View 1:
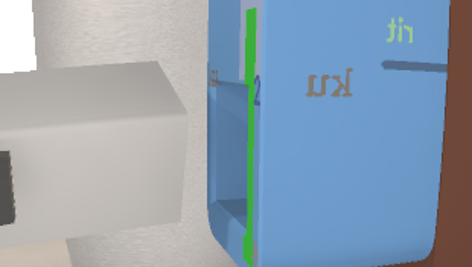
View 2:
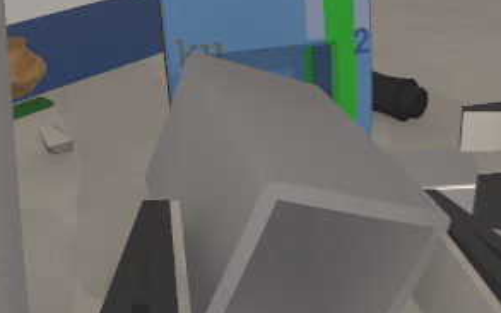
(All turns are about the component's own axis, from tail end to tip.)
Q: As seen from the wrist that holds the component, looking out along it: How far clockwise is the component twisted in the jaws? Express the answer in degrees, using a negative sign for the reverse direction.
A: 18
